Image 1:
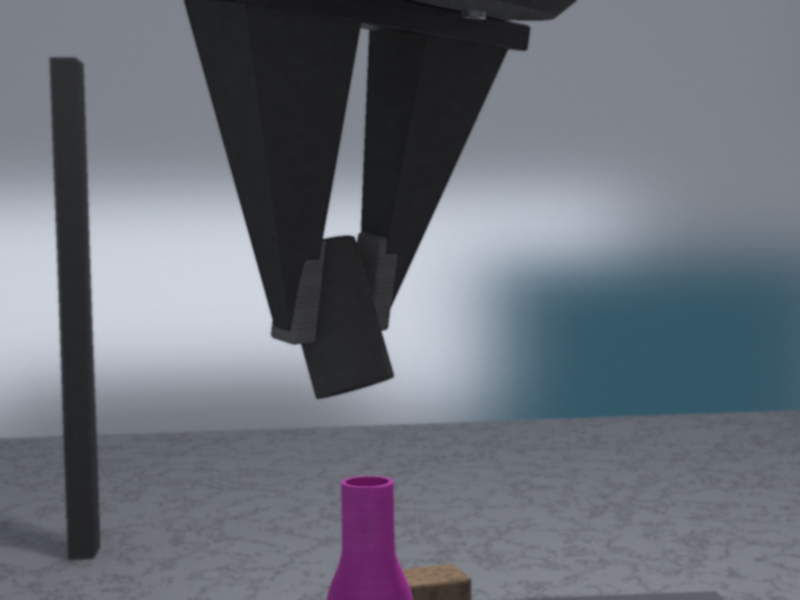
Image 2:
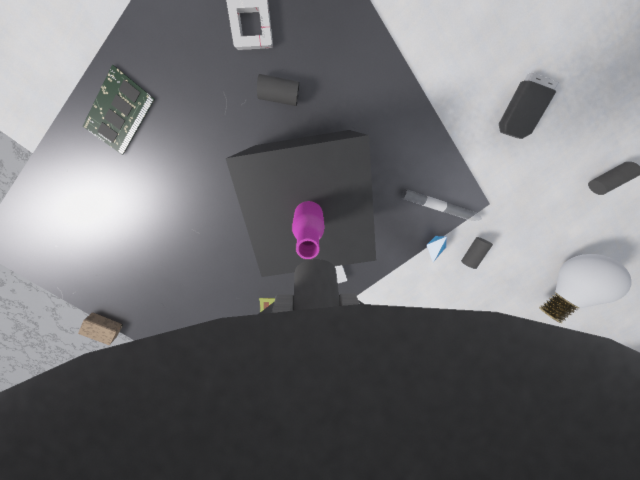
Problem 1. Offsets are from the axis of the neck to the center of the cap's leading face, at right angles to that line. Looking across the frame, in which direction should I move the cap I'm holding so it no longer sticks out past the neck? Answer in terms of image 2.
To the left.

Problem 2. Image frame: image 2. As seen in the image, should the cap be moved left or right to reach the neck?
Left

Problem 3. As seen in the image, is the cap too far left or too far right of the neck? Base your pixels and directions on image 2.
Too far right

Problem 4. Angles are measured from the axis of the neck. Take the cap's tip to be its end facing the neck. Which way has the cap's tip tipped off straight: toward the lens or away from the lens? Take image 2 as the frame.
Toward the lens, by 18.8°.

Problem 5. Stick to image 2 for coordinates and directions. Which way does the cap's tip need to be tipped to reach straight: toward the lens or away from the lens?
Away from the lens, by 18.8°.
